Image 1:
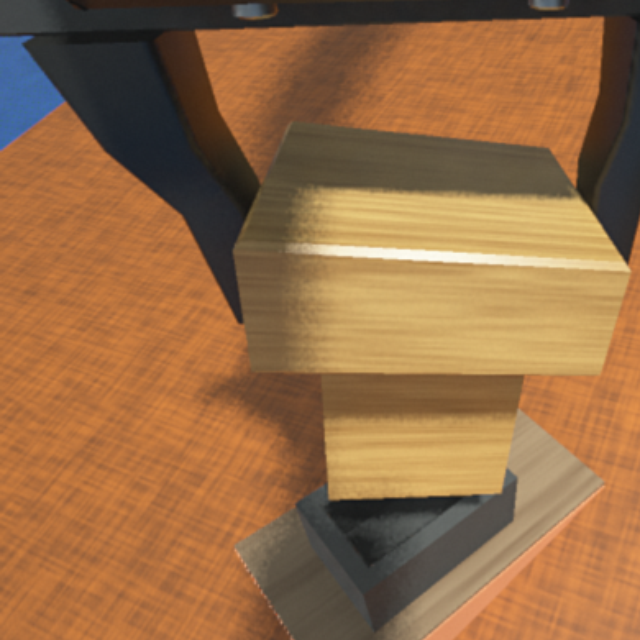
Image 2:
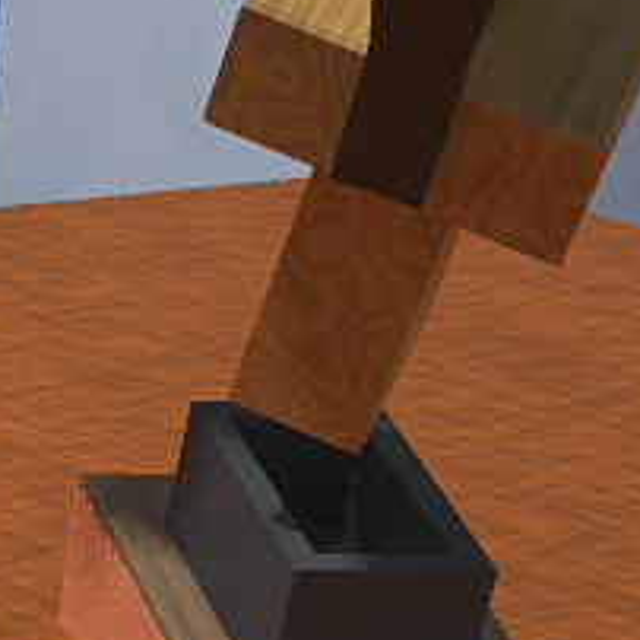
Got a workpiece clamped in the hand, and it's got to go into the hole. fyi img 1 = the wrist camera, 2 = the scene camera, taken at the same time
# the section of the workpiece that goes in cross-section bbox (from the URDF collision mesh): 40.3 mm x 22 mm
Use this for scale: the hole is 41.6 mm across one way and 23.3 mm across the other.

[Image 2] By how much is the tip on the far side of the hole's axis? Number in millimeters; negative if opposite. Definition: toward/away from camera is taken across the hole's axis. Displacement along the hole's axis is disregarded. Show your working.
Image 2: tip at (326, 363), hole at (340, 483)
Image 1: tip at (416, 462), hole at (409, 490)
Let g be the gap along the axis, d the offset away from image 2's camera, and s the offset to the right in image 2
s ≈ -6.6 mm
In image 2 it looks 18.2 mm out along the axis: 0.88 g + 0.47 d = 18.2
In image 1 it looks 2.6 mm across the axis (right is positive): -1.0 d - 0.05 s = 2.6
Solving: g = 21.9 mm, d = -2.3 mm
Answer: -2.3
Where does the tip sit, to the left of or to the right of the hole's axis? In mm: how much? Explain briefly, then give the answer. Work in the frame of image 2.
Tip at (326, 363), hole at (340, 483)
Gap along the axis ≈ 21.9 mm
Pushed straight in, it lands at (298, 480)
Its miss has a component of 41.0 px left
Scale that way ≈ 6.21 px/mm
Offset = 41.0 / 6.21 = 6.6 mm
Answer: 6.6 mm left
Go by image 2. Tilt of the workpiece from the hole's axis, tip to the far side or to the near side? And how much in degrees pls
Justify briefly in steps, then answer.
If it were straight, the workpiece would be seen about 63° from end-on
It's seen about 56° from end-on
Its rear end leans 63 - 56 = 7° to the near side, so its tip points to the far side
Answer: 7° to the far side
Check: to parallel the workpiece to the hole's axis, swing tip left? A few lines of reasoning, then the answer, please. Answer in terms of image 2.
Tip at (326, 363)
30 mm back along its center line: (384, 215)
If it were straight, that would be at (366, 197)
The difference has a component of 21.6 px right
At about 6.47 px/mm, that's 21.6 / 6.47 = 3.3 mm
Its rear end leans asin(3.3 / 30) = 6° that way, so its tip points left
Answer: no
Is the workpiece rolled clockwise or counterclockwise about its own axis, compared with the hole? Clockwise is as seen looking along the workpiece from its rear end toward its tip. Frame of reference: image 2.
clockwise
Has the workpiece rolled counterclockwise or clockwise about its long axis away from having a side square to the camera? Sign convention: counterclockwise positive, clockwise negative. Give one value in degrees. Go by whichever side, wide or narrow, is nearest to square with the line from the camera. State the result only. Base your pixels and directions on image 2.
-4
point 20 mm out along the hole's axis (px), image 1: (403, 447)
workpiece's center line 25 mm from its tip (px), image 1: (421, 385)
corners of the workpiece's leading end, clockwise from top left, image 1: (335, 432), (488, 430), (501, 493), (328, 499)
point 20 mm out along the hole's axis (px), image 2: (366, 377)
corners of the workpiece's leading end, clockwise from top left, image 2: (297, 276), (421, 329), (358, 455), (227, 399)
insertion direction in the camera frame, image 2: [-0.12, 0.88, 0.45]
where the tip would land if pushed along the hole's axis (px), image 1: (421, 508)
